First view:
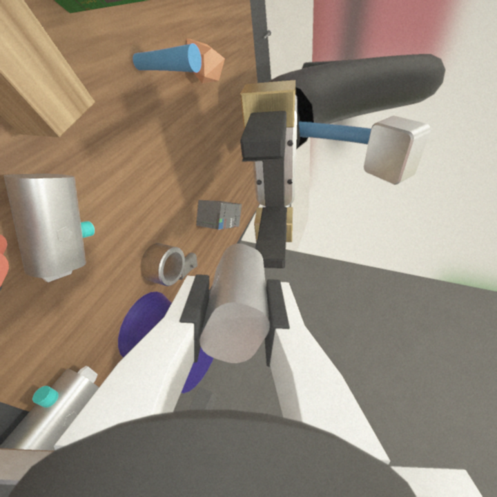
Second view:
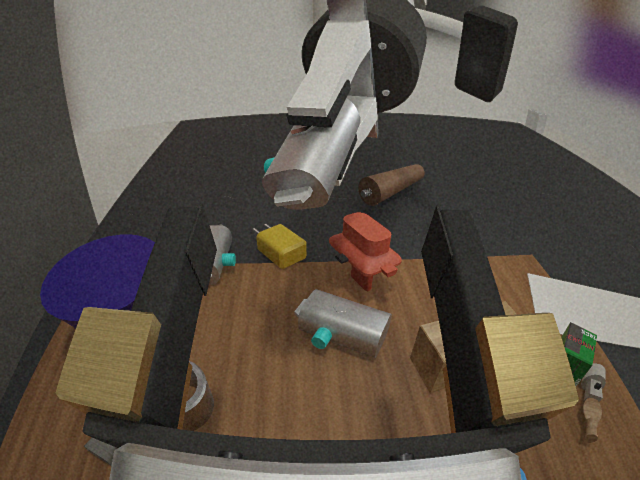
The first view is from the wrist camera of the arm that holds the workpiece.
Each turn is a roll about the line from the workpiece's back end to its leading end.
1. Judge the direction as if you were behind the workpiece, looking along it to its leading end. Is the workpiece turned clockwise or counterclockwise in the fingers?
Clockwise
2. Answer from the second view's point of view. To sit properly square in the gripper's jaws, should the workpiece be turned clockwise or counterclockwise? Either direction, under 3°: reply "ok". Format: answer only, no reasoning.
Clockwise
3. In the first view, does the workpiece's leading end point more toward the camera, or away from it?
Away
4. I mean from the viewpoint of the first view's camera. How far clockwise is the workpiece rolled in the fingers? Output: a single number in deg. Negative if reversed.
21
